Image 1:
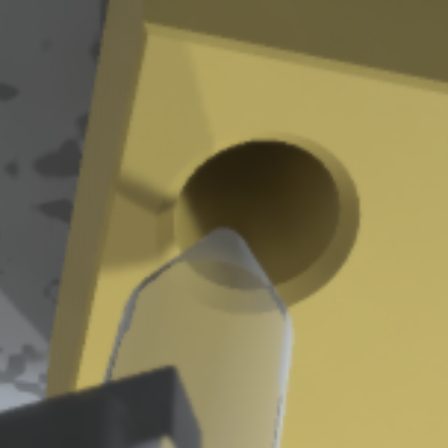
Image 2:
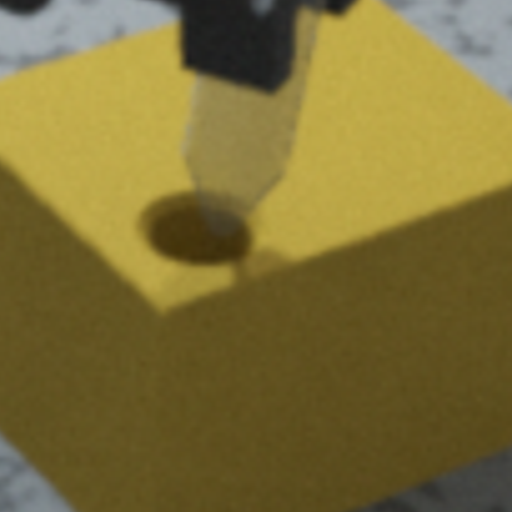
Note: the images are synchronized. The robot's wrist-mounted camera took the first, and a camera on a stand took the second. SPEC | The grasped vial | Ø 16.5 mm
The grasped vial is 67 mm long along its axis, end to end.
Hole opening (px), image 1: [256, 230]
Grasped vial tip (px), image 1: [224, 246]
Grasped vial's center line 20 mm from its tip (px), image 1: [198, 371]
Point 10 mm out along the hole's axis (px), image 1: [262, 290]
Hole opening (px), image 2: [201, 227]
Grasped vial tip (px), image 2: [221, 226]
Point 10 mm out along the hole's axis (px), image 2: [204, 175]
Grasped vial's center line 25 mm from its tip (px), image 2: [245, 105]
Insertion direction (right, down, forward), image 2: [-0.02, 0.73, 0.68]
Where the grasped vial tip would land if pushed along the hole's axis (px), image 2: [220, 234]
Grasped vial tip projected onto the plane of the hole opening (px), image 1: [223, 237]

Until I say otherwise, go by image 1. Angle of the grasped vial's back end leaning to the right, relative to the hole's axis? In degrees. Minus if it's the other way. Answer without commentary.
-9

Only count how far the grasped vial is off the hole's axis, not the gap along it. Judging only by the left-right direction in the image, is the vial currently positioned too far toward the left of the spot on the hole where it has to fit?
Yes

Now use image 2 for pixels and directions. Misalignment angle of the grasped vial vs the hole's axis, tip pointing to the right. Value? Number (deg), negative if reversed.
-6
